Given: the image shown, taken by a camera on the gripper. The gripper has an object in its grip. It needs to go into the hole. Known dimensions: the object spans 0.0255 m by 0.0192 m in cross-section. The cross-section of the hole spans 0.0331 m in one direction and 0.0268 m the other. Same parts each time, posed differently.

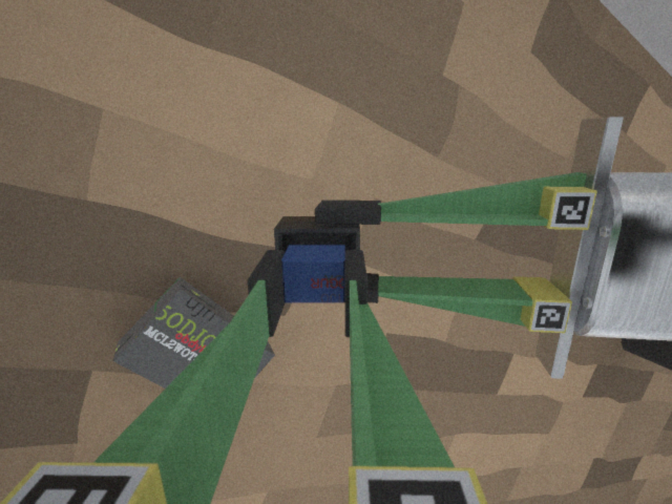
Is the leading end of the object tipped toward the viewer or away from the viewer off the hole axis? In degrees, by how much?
0 degrees
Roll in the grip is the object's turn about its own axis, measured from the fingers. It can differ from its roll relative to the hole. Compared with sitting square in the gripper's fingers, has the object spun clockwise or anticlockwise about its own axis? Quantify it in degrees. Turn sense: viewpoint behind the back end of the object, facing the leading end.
0 degrees
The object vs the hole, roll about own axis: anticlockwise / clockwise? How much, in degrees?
0 degrees
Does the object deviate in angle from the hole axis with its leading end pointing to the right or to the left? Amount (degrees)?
0 degrees
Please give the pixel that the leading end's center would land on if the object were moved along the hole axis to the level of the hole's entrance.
[317, 262]

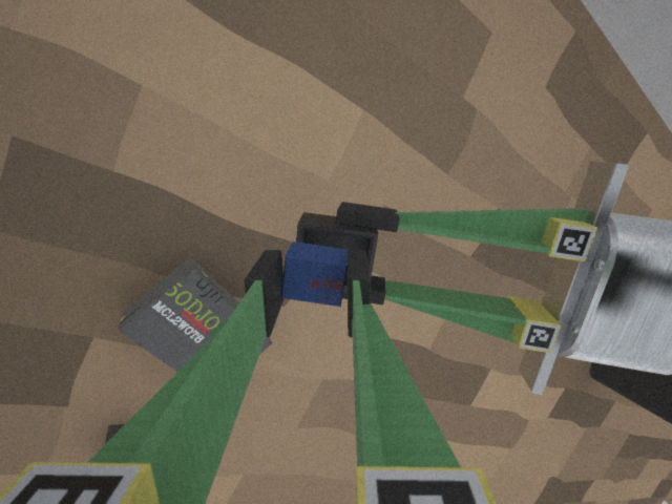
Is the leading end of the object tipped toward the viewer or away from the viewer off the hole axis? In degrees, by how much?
1 degree away
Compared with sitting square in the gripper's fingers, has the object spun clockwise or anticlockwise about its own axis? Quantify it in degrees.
9 degrees clockwise
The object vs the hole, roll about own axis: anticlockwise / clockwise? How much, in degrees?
1 degree clockwise
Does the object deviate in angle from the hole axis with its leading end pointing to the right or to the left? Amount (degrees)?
1 degree right
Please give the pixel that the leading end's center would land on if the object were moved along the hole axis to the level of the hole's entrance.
[319, 256]

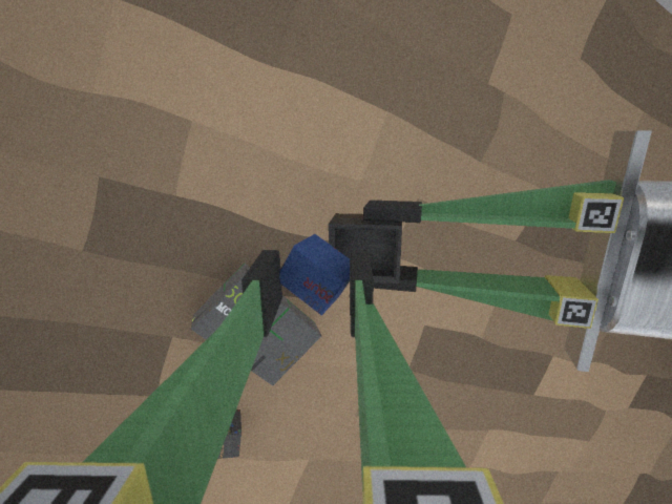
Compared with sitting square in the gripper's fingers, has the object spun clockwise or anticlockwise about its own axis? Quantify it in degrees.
32 degrees clockwise
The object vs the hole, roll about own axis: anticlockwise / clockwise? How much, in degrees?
31 degrees clockwise
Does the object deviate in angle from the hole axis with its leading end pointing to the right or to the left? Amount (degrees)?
13 degrees right
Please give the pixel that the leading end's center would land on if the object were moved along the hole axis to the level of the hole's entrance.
[337, 244]
